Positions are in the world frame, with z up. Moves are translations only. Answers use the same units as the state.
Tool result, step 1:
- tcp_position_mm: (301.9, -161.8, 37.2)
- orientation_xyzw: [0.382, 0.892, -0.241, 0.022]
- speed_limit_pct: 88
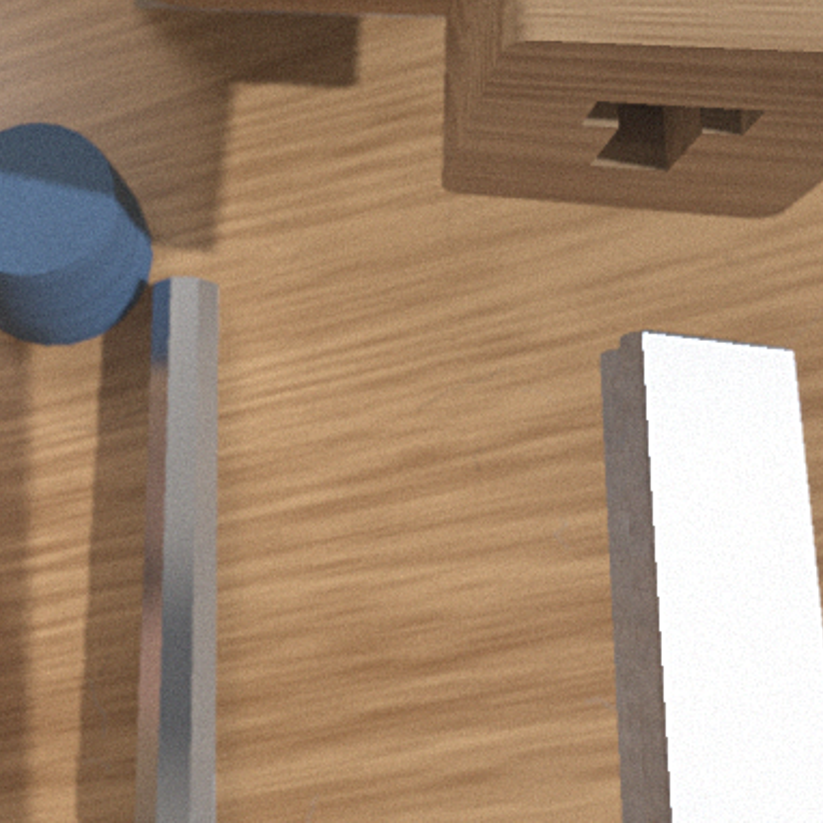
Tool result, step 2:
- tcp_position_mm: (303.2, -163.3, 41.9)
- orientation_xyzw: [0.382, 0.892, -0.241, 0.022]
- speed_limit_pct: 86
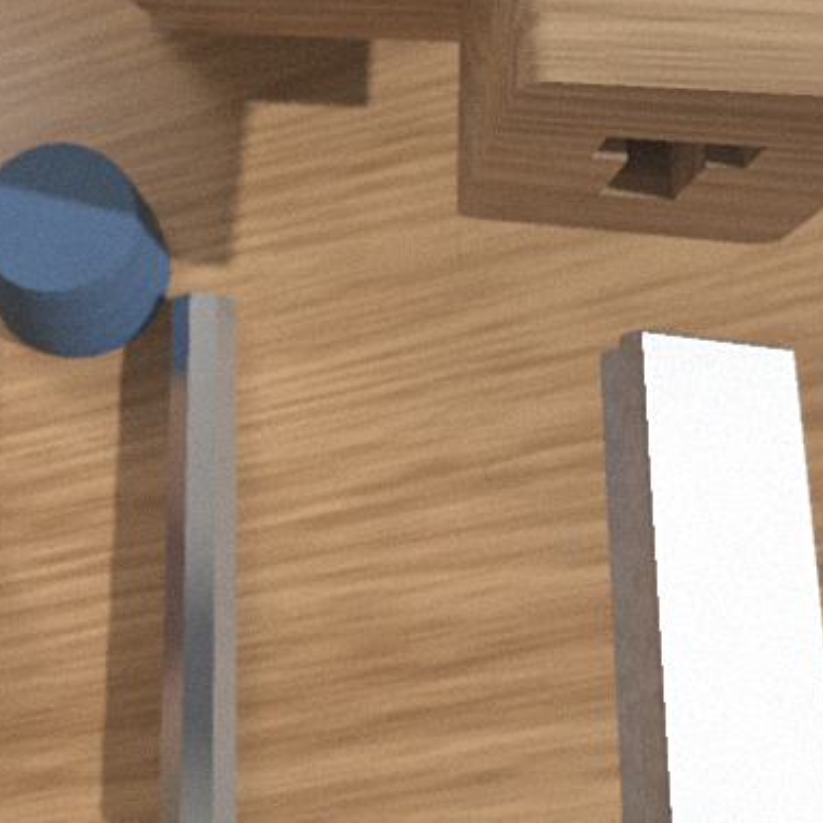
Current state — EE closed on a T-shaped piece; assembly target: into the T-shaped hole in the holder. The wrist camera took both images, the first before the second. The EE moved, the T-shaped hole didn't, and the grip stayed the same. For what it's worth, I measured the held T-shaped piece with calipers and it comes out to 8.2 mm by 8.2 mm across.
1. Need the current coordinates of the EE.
(303.2, -163.3, 41.9)

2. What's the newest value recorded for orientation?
[0.382, 0.892, -0.241, 0.022]
